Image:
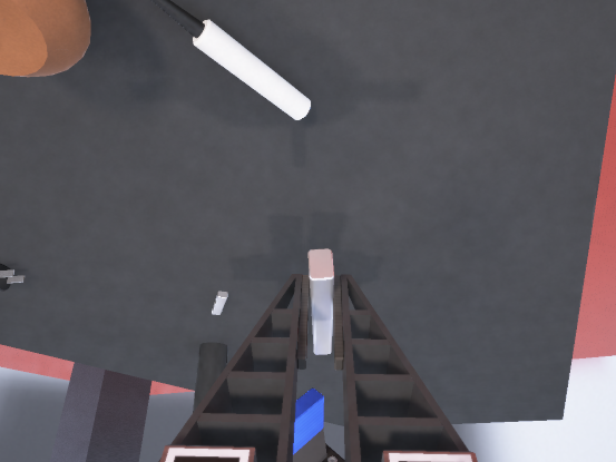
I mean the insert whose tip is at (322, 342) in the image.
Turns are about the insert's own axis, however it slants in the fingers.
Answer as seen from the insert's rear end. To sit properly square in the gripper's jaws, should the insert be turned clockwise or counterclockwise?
Clockwise
